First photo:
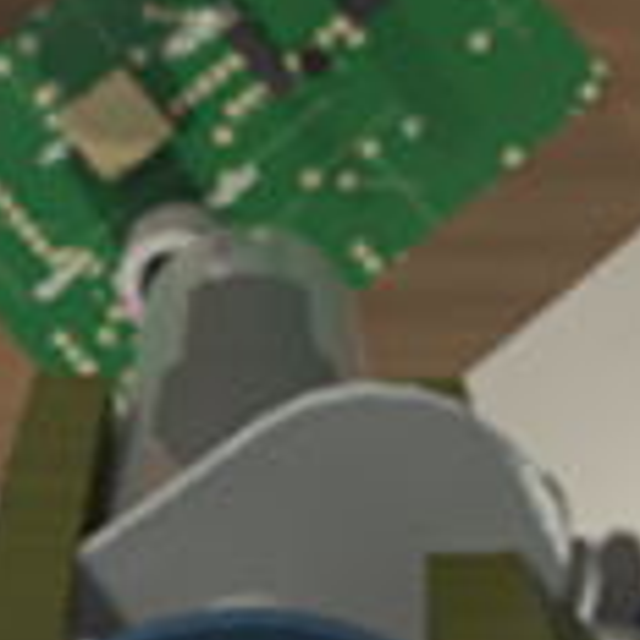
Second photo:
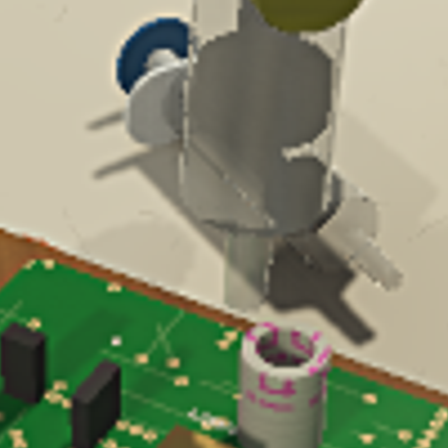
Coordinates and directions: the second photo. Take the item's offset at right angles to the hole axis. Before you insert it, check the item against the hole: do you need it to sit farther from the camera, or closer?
Closer
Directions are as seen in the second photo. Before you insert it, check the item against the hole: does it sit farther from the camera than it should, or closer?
Farther
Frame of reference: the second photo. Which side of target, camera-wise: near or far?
Far.
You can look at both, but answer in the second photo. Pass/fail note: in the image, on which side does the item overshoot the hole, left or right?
Left
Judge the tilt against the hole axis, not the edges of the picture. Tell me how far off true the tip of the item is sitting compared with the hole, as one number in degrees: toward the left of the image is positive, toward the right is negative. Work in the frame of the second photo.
2°
